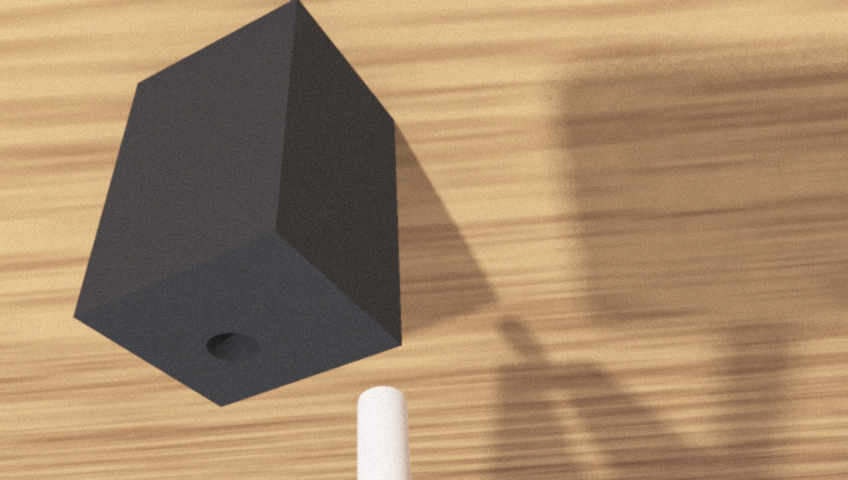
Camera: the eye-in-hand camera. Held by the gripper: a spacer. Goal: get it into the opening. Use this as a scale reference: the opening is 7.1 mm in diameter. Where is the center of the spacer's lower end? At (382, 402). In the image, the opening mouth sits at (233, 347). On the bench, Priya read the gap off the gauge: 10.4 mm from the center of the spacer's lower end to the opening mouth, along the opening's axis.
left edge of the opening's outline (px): (206, 346)
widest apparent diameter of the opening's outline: 54 px
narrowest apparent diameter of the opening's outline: 28 px
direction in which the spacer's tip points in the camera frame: [-0.07, -0.62, 0.78]
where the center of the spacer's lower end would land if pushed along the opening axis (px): (381, 332)
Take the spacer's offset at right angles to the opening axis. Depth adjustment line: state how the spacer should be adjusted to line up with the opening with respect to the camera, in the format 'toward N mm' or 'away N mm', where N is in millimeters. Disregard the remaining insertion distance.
away 4.9 mm
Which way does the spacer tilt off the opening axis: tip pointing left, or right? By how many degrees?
right, 1°
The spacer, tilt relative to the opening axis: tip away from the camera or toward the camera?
away
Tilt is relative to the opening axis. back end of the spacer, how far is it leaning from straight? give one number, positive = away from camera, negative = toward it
-12°
